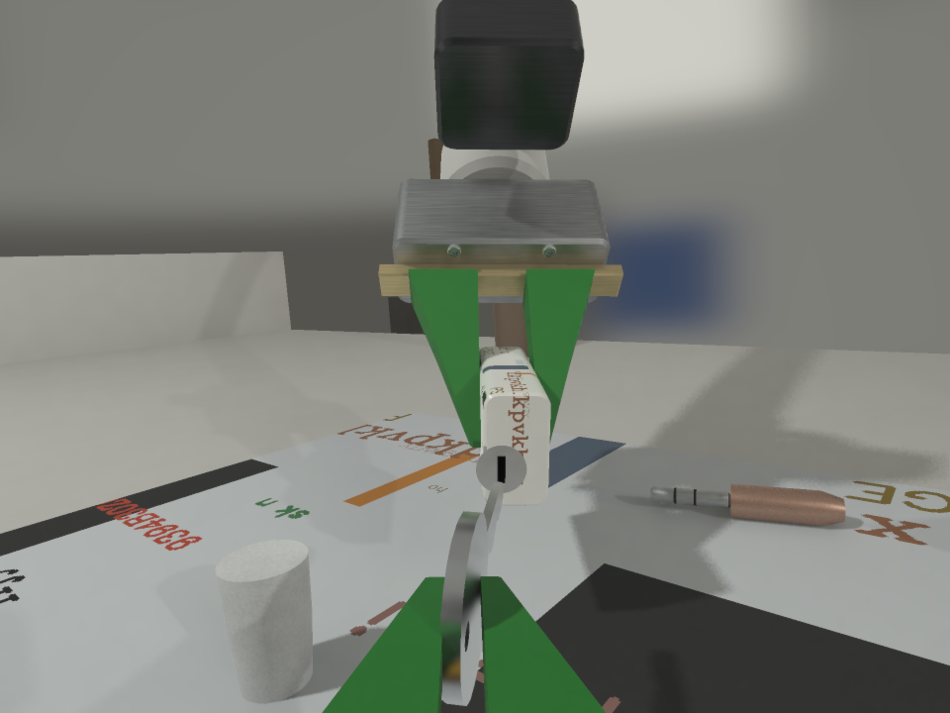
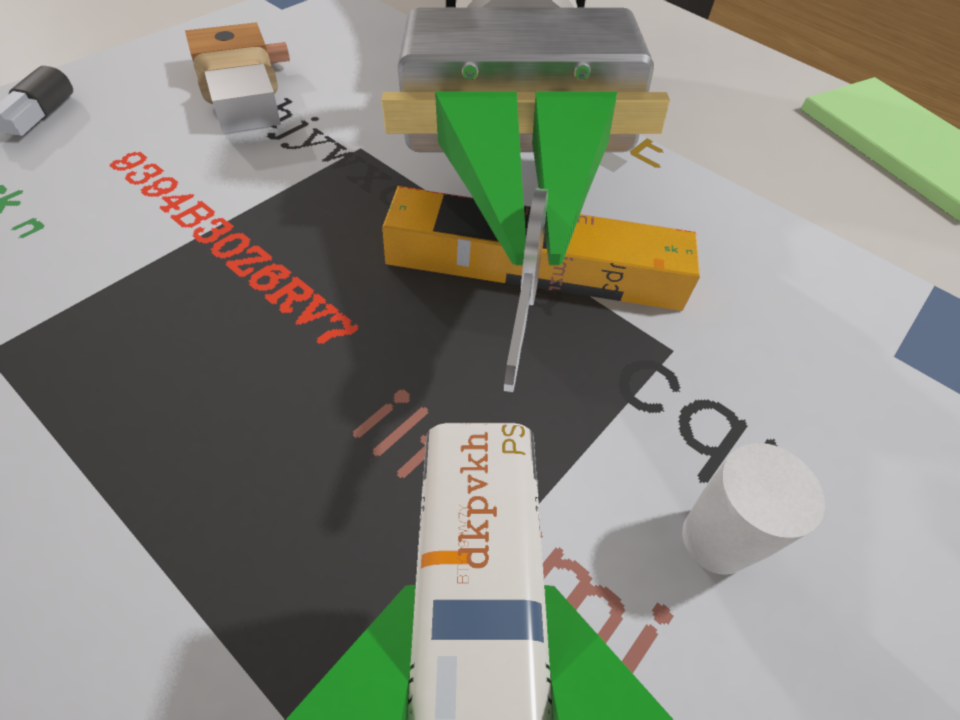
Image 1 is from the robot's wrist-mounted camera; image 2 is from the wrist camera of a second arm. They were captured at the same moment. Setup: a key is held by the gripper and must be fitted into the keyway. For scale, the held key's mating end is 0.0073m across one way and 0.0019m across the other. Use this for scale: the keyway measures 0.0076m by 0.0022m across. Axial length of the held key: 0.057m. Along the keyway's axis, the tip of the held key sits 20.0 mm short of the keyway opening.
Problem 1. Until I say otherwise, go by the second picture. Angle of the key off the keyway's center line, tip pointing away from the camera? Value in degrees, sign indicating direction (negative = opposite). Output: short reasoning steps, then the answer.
Tip at [508, 388]
50 mm back along its center line: [537, 230]
If it were straight, that would be at [502, 231]
The difference has a component of 2.0 px closer to the camera
At about 3.18 px/mm, that's 2.0 / 3.18 = 0.6 mm
Its rear end leans asin(0.6 / 50) = 1° that way, so its tip points farther from the camera
=> 1

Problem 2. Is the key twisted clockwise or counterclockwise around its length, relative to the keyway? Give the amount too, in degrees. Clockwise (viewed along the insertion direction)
0°

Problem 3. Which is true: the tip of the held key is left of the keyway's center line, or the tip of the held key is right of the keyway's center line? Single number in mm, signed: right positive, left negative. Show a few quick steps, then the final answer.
Tip at [508, 388], keyway at [501, 484]
Gap along the axis ≈ 20.0 mm
Pushed straight in, it lands at [512, 476]
Its miss has a component of 10.9 px right
Scale that way ≈ 5.51 px/mm
Offset = 10.9 / 5.51 = 2.0 mm
=> 2.0

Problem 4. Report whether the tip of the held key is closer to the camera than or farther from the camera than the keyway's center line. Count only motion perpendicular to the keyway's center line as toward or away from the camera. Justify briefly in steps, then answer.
The second picture: tip at [508, 388], keyway at [501, 484]
The first picture: tip at [499, 492], keyway at [501, 469]
Let g be the gap along the axis, d the offset away from the second picture's camera, and s the offset to the right in the second picture
s ≈ 2.0 mm
In the second picture it looks 18.9 mm out along the axis: 0.88 g - 0.47 d = 18.9
In the first picture it looks 4.9 mm out along the axis: 0.39 g + 0.9 d - 0.2 s = 4.9
Solving: g = 20.0 mm, d = -2.8 mm
=> Closer
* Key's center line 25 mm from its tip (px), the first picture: [483, 545]
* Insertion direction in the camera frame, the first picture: [-0.02, -0.20, 0.98]
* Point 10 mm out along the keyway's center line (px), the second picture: [500, 437]
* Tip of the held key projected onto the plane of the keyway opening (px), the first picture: [494, 459]
